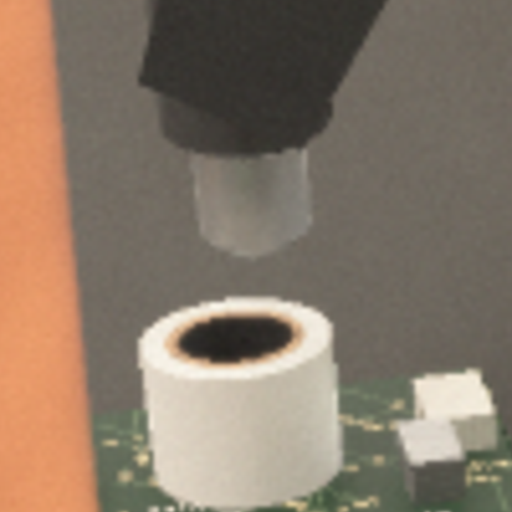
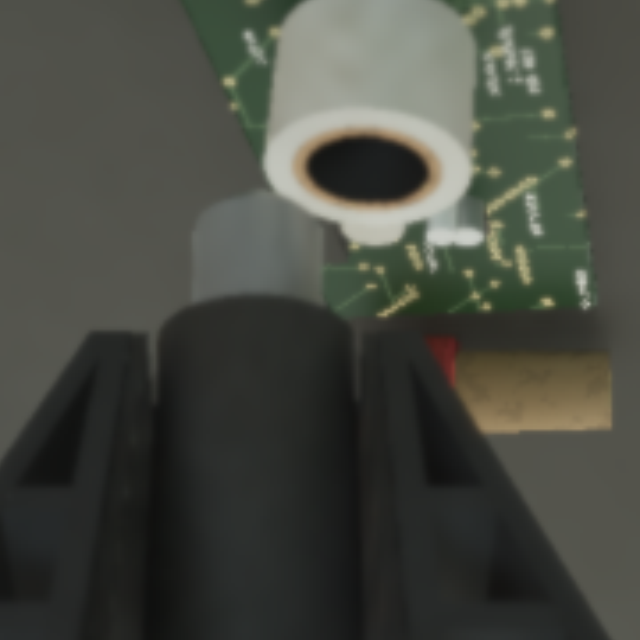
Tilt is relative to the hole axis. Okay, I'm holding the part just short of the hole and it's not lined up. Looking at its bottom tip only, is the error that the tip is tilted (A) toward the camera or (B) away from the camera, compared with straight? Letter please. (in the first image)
B
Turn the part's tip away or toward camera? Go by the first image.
toward
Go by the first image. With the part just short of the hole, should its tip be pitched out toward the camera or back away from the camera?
Out toward the camera
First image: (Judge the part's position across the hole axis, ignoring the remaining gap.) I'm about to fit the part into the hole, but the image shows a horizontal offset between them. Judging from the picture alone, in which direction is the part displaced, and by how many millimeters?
Right, 3 mm.
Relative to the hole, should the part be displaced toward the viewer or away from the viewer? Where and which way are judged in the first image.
Toward the viewer
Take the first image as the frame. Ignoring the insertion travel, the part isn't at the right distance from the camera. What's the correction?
Bring it closer to the camera.
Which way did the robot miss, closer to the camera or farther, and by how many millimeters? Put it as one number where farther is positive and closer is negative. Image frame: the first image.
+10 mm
